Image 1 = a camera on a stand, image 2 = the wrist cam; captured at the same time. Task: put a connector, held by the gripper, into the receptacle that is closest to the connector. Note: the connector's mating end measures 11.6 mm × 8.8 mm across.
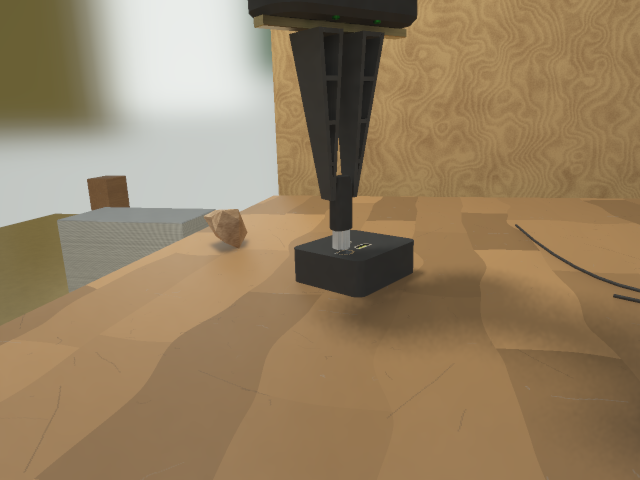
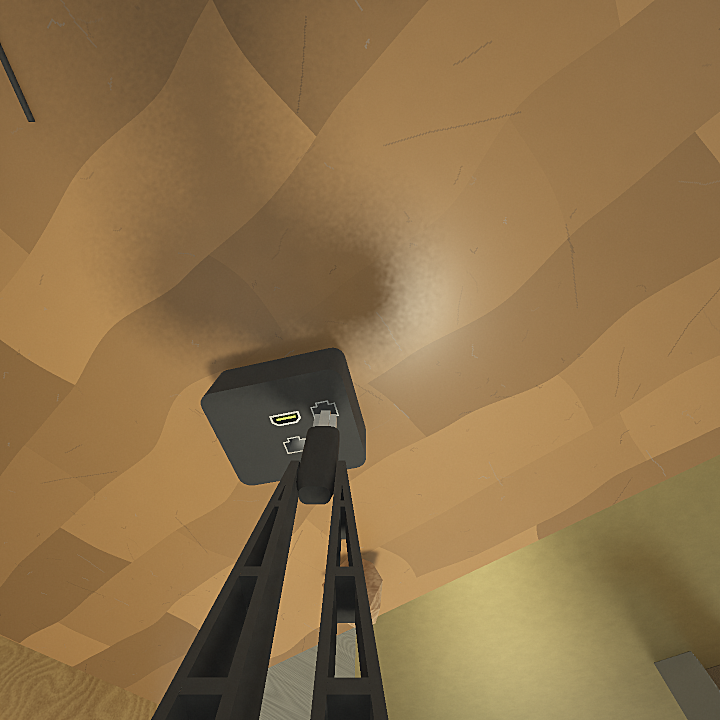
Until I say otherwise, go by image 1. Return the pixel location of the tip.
[341, 248]
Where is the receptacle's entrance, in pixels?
[344, 252]
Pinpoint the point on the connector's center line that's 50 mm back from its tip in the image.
[340, 182]
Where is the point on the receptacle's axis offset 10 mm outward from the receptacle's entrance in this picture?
[344, 239]
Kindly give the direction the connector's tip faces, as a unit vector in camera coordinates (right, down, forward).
[0.02, 0.96, 0.27]
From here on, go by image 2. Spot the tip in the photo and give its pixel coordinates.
[326, 418]
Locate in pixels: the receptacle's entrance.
[324, 411]
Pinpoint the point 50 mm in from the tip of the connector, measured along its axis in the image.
[315, 487]
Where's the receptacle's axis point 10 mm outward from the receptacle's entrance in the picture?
[322, 422]
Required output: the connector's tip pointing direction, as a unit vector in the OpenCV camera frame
[0.00, -0.42, 0.91]
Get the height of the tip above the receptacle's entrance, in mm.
3.0 mm
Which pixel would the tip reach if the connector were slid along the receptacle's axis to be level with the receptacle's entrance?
[326, 415]
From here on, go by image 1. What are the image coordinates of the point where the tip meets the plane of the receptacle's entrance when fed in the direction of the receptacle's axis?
[341, 251]
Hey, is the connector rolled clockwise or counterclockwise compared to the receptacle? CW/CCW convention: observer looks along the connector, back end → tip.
Clockwise
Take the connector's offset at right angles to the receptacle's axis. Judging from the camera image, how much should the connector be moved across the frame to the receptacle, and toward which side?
2.5 mm toward the right
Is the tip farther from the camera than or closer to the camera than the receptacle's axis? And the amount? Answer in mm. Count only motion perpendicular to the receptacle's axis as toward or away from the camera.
Farther, 1.6 mm
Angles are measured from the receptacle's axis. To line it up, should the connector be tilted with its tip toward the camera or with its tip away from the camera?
Tilt it 2° with its tip toward the camera.
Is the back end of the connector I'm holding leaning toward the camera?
Yes.
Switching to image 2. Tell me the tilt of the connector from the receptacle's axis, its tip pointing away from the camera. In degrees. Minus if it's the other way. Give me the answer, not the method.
2
